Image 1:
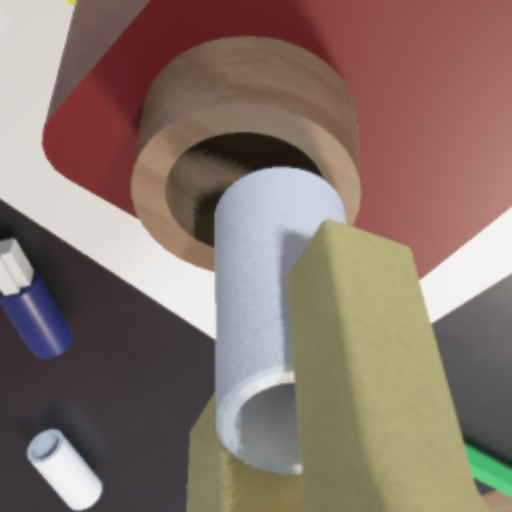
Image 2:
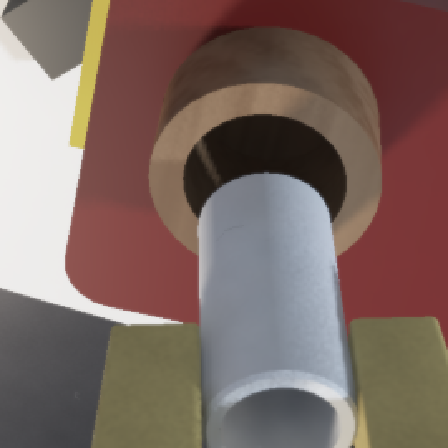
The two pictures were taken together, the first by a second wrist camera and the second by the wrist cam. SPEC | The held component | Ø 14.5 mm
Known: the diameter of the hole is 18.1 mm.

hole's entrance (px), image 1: (245, 195)
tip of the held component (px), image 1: (279, 220)
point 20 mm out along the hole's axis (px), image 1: (237, 327)
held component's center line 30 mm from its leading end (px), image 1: (294, 420)
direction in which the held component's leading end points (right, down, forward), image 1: [-0.04, -0.61, 0.79]
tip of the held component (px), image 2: (264, 226)
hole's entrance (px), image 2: (264, 184)
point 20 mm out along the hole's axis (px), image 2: (254, 300)
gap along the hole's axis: 2.2 mm
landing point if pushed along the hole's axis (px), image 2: (265, 214)
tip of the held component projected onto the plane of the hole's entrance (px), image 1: (280, 207)

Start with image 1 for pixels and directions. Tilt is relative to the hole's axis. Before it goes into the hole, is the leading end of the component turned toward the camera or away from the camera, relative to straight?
away

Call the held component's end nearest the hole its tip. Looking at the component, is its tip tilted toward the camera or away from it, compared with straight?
away

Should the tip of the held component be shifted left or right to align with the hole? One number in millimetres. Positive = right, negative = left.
-3.9

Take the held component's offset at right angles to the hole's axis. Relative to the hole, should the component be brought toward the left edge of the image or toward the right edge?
It should be brought toward the left edge.

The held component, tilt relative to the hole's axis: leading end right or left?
left

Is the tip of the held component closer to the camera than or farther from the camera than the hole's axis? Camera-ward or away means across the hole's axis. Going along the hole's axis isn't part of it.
farther

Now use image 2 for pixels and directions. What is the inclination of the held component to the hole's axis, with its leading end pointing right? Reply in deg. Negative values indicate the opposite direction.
-6

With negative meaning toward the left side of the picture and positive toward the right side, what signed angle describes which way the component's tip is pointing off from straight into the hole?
-6°
